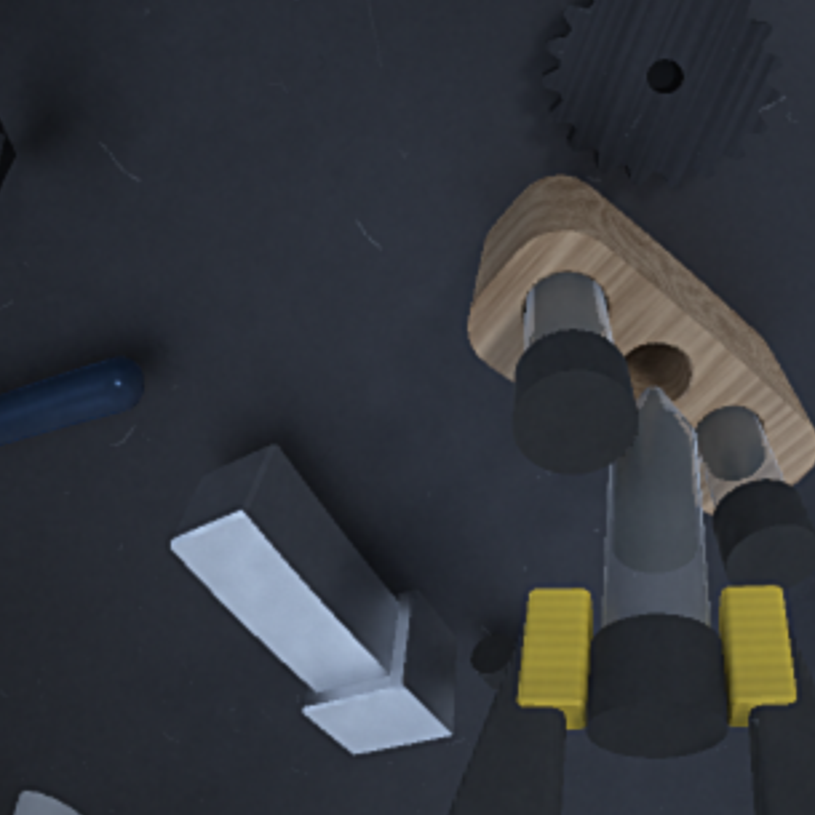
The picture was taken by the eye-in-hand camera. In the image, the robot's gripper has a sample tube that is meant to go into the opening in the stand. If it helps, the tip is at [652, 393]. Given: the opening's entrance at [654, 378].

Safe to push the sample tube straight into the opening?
Not yet. Tilt the sample tube's tail end 8° right and 4° closer to the camera, pivoting on its tip. Shift the sample tube 0.9 mm right and 1.9 mm farther from the camera. Then push it straight in.
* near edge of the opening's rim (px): [645, 345]
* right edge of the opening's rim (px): [691, 368]
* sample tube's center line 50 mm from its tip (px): [656, 643]
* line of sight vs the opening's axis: 32°
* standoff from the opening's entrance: 7.9 mm
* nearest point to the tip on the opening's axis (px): [660, 401]
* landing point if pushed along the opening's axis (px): [646, 371]
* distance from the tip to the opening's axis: 2.1 mm
